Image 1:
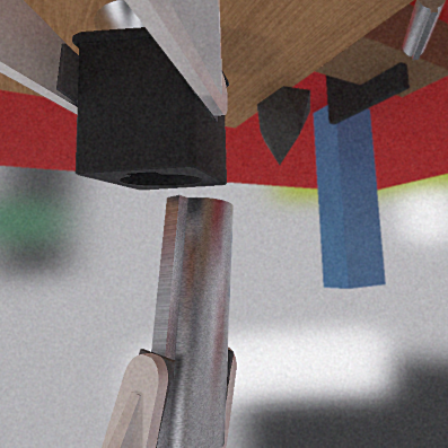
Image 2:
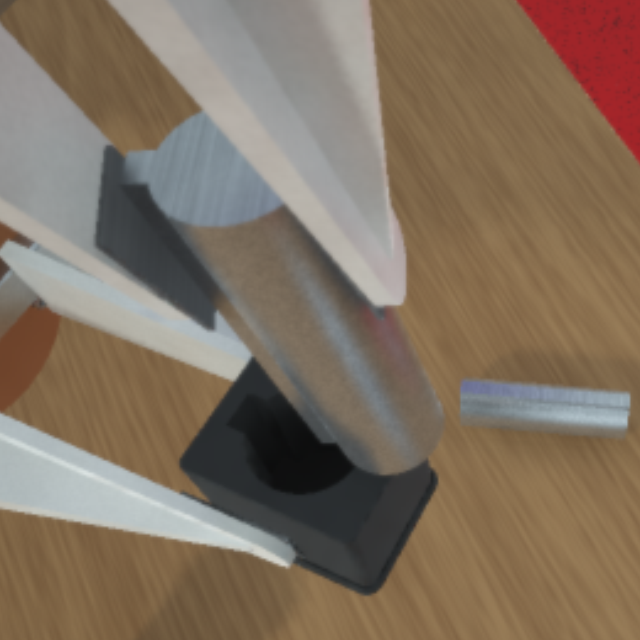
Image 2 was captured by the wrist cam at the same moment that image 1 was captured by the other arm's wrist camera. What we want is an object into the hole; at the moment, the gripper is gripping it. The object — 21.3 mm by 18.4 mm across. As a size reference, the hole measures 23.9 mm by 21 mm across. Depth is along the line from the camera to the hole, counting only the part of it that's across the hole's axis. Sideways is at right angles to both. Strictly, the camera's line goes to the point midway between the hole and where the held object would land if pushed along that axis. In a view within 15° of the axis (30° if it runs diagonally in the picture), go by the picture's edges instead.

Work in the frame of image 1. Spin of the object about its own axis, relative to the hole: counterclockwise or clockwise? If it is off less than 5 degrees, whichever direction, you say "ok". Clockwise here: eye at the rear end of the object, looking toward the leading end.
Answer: counterclockwise
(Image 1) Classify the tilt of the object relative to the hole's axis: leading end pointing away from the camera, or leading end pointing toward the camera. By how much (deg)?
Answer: away, 10.4 degrees
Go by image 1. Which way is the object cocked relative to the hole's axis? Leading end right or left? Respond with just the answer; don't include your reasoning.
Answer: right
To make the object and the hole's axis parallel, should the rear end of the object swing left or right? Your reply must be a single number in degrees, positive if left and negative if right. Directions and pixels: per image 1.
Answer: -5.0
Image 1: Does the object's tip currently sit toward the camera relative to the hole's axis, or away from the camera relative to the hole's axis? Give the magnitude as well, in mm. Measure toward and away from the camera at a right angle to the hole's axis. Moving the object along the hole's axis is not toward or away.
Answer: away, 11 mm
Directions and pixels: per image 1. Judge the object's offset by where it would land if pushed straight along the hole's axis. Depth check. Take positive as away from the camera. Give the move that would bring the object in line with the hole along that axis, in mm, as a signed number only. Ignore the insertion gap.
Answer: -11
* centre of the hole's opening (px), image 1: (162, 180)
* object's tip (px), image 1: (202, 205)
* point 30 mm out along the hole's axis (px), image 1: (162, 294)
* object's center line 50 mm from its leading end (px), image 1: (190, 391)
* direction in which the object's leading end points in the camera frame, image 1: [-0.03, -0.94, 0.34]
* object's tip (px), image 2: (392, 426)
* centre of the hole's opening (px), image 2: (304, 439)
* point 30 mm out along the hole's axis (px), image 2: (267, 358)
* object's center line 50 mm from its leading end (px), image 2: (278, 235)
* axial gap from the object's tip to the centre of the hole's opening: 6 mm
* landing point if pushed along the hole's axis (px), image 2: (395, 440)
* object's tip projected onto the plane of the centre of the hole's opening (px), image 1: (202, 185)
